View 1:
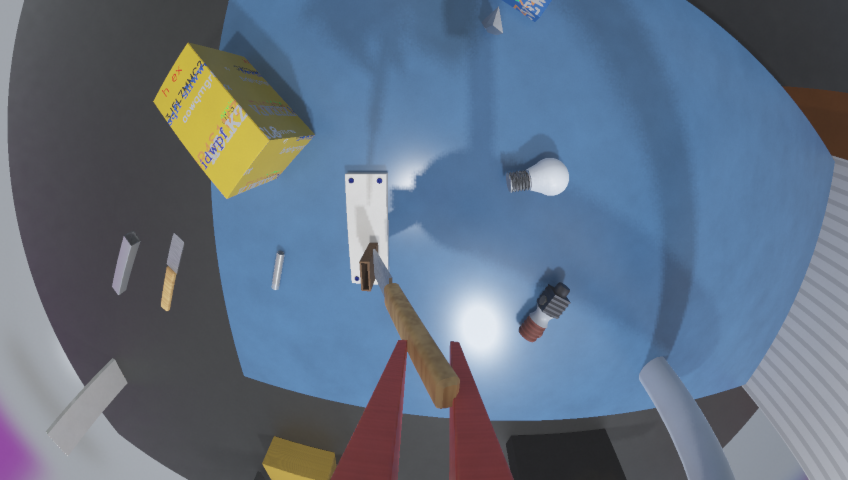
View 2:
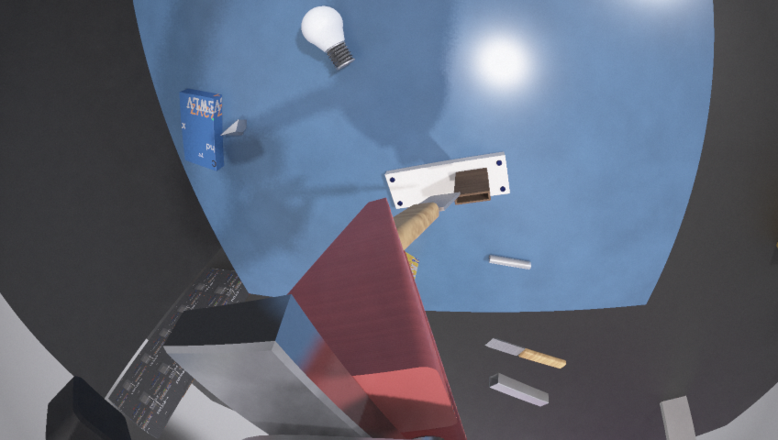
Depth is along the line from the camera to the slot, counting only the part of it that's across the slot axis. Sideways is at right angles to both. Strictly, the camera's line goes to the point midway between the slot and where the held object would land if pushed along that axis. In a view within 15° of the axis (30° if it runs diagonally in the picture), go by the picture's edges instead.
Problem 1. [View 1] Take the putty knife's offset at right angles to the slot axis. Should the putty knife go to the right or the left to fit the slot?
It should go to the left.
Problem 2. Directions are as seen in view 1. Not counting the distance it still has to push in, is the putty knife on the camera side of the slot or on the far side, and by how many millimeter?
On the camera side, 18.7 mm.
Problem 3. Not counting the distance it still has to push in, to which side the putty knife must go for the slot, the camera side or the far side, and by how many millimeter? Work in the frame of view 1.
To the far side, 18.7 mm.
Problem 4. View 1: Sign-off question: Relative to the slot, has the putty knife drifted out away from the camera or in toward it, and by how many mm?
In toward the camera, 18.7 mm
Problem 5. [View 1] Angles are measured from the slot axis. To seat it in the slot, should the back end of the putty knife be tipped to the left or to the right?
left
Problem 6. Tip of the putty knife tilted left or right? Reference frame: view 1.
Left
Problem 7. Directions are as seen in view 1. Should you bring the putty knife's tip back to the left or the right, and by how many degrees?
The right, 17.4°
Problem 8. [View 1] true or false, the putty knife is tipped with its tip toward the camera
false
